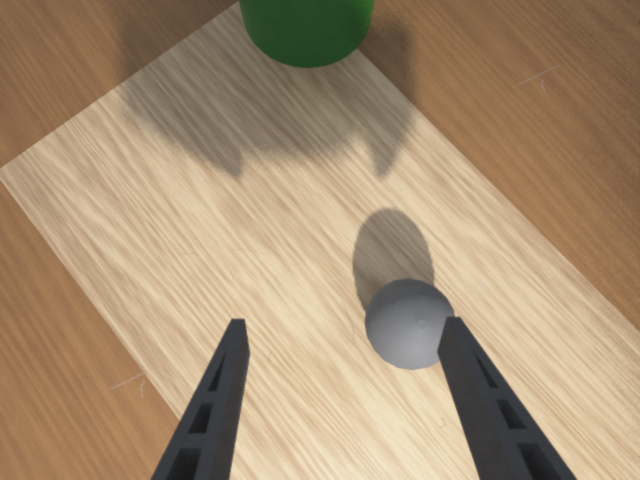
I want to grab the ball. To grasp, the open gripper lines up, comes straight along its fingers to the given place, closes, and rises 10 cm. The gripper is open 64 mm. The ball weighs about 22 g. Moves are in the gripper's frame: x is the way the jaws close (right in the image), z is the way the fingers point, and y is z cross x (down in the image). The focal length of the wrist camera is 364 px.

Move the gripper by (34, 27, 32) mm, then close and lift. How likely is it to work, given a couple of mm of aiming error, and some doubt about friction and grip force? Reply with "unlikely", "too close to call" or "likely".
likely

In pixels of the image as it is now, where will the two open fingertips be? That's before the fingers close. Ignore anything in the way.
(341, 320) and (484, 319)
